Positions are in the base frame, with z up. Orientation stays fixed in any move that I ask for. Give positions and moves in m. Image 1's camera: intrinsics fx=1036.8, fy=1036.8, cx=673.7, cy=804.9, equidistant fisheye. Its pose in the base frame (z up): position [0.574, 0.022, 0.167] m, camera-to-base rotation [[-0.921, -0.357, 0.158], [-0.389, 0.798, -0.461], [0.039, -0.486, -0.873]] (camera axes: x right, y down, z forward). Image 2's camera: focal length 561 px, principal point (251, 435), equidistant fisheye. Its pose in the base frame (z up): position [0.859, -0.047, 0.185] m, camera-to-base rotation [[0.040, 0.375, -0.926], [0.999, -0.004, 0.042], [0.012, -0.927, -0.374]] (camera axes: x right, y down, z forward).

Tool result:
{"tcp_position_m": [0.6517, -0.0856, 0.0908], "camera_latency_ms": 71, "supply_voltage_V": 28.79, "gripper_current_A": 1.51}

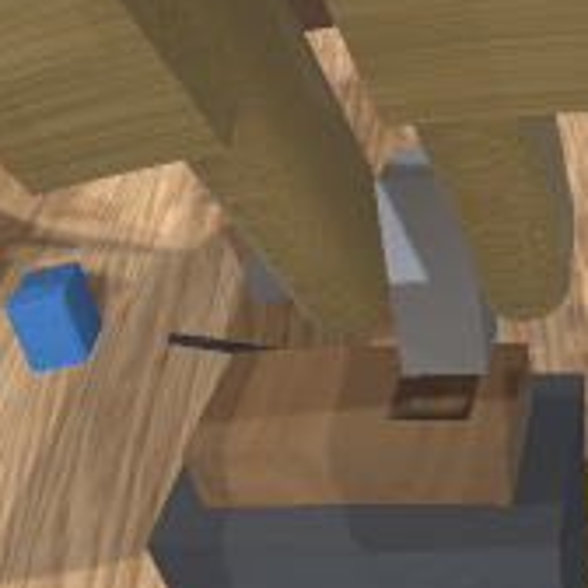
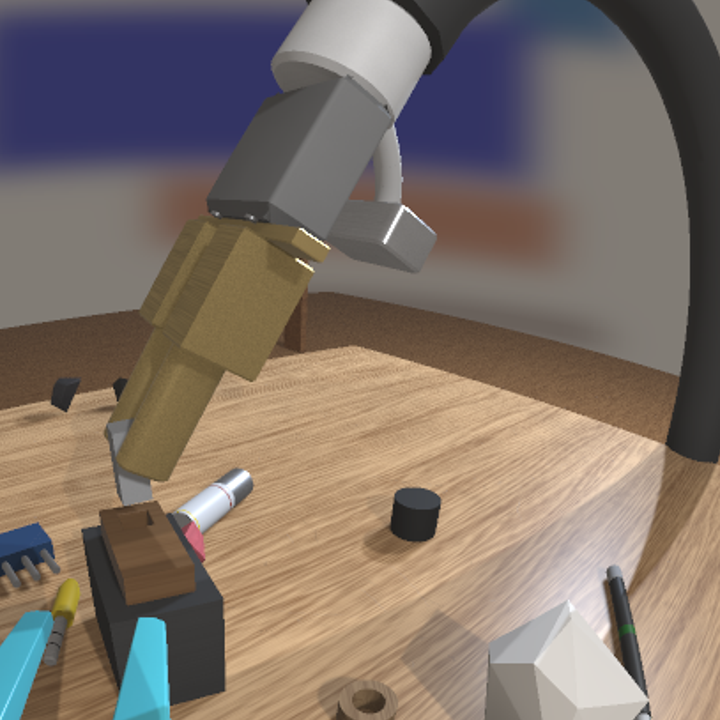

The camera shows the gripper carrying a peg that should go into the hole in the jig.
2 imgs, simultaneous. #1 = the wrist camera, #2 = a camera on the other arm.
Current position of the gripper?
[0.6517, -0.0856, 0.0908]

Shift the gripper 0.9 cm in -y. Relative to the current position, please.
[0.0000, -0.0090, 0.0000]
